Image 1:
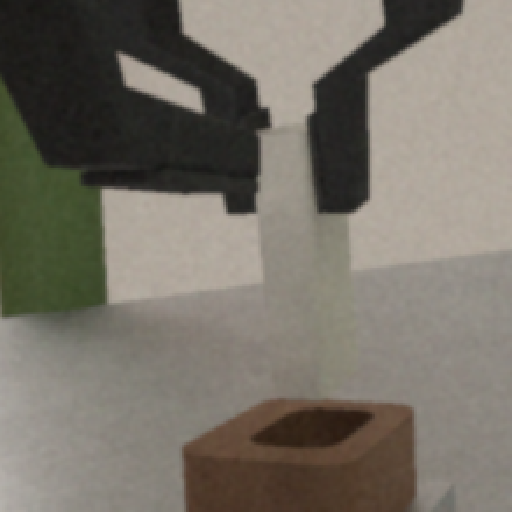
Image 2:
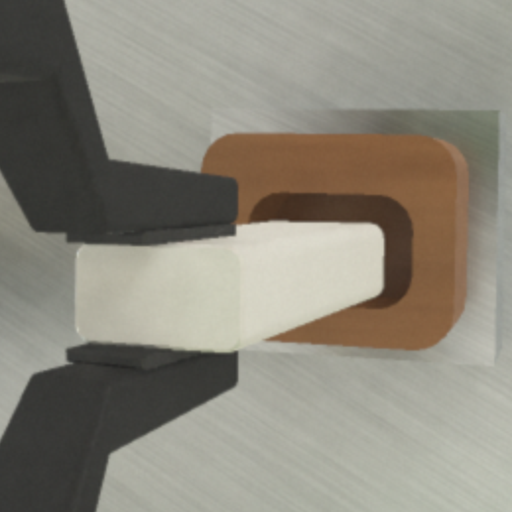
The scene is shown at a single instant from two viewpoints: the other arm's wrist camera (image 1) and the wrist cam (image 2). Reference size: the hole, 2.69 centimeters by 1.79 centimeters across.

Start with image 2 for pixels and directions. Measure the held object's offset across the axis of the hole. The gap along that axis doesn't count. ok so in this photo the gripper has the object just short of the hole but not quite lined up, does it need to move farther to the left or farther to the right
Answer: farther to the left

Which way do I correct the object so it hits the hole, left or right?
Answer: left

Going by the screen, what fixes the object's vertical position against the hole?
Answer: Bring it higher

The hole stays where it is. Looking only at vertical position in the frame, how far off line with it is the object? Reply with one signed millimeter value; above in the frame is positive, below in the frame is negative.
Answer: -0.7 mm

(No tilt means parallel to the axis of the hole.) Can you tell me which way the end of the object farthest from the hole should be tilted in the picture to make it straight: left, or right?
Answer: Right

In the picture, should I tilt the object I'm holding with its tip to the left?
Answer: Yes

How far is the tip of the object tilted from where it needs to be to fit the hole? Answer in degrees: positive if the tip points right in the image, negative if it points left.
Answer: +6.0°
